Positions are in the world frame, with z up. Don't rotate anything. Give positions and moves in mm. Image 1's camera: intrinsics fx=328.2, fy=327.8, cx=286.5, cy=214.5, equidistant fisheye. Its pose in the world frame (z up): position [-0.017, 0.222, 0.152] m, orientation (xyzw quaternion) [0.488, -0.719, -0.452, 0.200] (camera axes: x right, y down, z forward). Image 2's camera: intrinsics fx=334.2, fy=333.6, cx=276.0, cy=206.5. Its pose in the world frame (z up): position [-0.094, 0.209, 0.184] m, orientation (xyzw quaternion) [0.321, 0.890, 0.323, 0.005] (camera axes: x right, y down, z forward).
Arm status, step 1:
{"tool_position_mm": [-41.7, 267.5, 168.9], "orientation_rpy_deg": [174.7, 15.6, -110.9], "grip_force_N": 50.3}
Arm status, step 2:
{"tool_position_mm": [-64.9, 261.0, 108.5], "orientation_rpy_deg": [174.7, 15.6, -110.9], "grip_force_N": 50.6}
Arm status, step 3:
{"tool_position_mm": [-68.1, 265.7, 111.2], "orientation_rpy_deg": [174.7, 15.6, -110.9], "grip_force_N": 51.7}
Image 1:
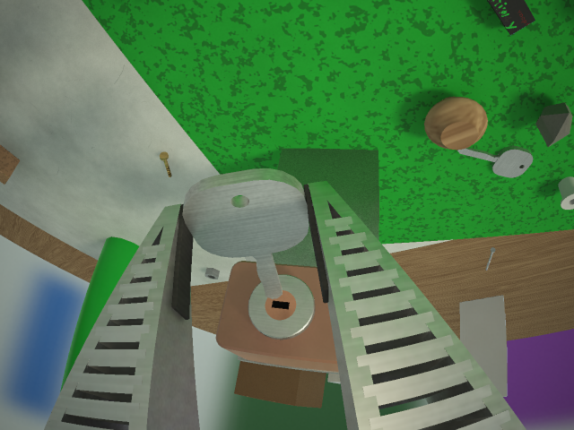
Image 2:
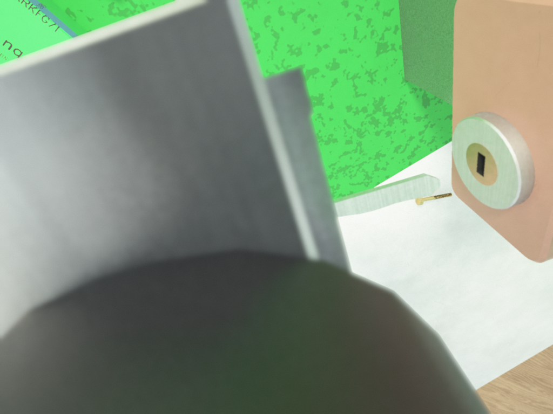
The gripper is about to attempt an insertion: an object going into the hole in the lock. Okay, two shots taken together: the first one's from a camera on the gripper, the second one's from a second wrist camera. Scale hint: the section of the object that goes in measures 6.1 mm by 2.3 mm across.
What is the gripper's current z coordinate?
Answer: 111.2
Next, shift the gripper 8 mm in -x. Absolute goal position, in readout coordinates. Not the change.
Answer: [-76.1, 265.7, 111.2]
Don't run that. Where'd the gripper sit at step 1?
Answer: [-41.7, 267.5, 168.9]
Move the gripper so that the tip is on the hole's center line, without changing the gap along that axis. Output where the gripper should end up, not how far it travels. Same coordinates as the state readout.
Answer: [-68.1, 265.8, 111.0]
